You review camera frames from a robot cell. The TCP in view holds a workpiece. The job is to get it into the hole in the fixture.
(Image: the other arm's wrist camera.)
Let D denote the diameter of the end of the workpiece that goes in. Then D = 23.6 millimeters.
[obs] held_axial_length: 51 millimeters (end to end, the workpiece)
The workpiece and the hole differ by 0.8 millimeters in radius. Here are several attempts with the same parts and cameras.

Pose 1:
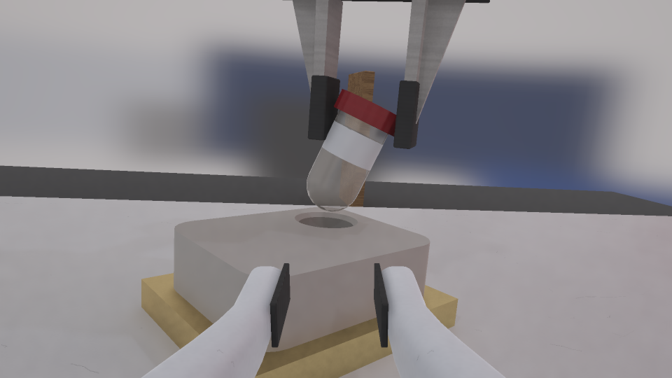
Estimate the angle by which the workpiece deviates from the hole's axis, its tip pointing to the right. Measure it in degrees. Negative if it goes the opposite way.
-22
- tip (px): [321, 207]
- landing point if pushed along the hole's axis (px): [320, 221]

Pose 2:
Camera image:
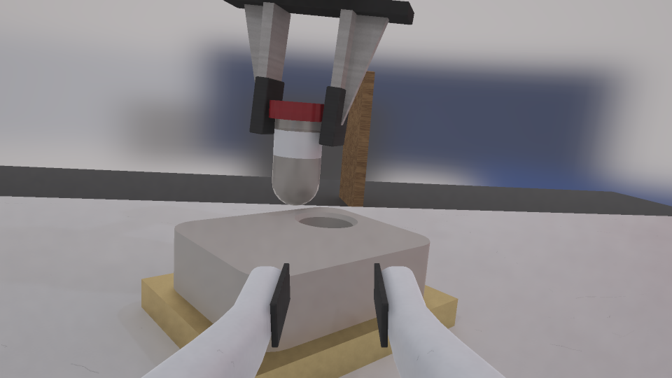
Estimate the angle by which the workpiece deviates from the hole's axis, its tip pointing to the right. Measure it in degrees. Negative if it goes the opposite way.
0
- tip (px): [294, 204]
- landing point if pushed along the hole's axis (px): [294, 207]

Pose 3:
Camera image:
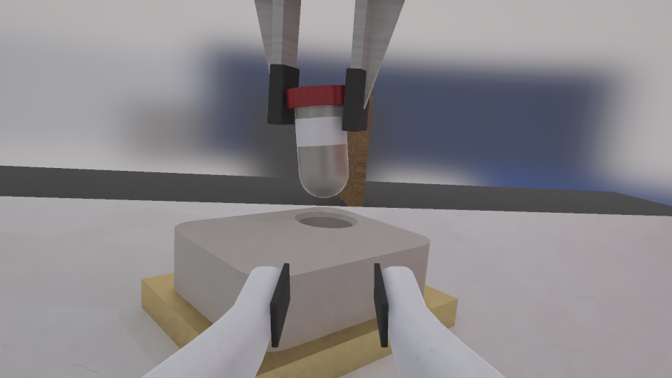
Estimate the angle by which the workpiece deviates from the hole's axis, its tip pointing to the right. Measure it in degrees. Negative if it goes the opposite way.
8
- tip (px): [325, 197]
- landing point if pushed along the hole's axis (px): [324, 215]

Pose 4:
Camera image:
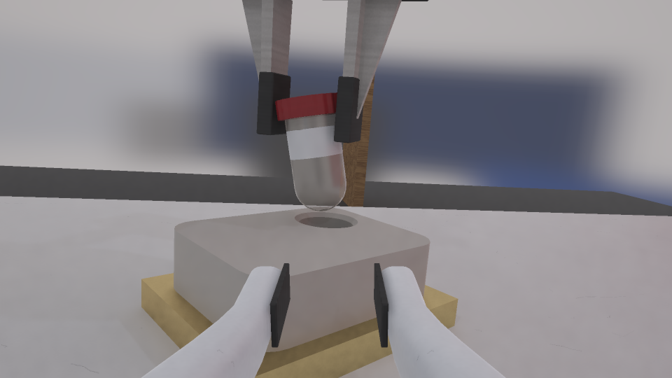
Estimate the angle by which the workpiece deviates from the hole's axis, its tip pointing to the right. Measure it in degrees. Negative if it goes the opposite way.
12
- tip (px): [323, 210]
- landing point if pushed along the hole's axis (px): [323, 220]

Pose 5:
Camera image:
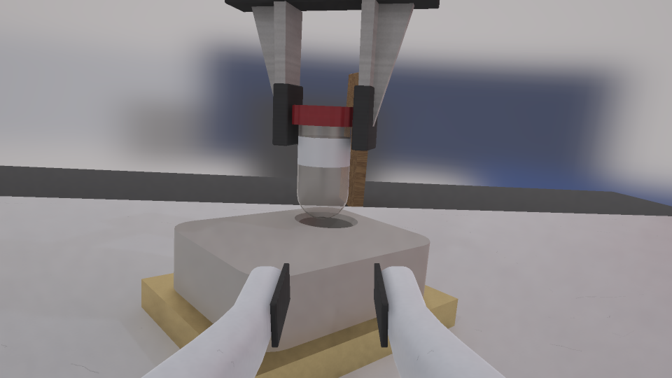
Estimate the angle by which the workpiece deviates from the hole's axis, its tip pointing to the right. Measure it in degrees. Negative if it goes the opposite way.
2
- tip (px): [321, 217]
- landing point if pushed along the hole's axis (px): [321, 218]

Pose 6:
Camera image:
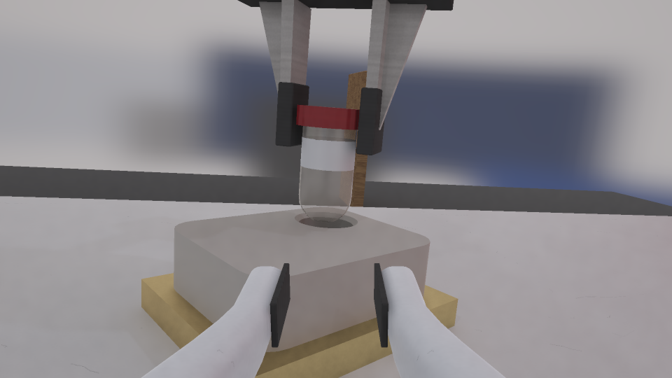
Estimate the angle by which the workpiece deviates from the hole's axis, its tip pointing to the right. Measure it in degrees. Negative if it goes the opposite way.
0
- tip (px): [323, 221]
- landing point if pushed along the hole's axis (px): [323, 221]

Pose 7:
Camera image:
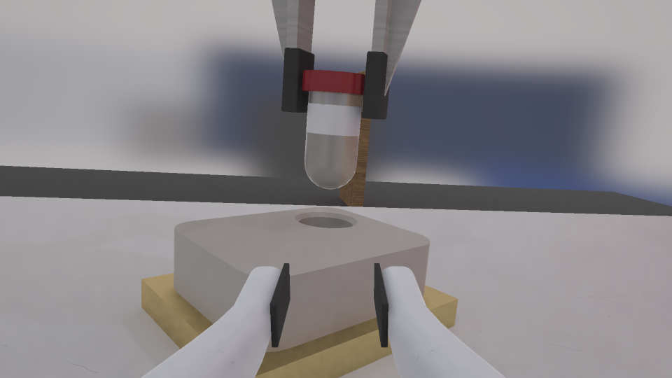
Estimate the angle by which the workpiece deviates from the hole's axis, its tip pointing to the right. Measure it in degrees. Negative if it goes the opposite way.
0
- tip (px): [328, 188]
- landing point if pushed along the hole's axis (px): [326, 219]

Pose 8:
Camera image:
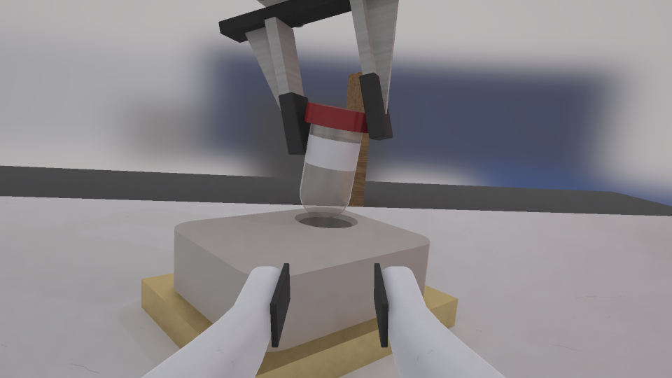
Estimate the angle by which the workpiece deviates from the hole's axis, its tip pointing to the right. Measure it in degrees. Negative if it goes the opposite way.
-6
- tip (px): [321, 217]
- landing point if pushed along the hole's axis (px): [320, 217]
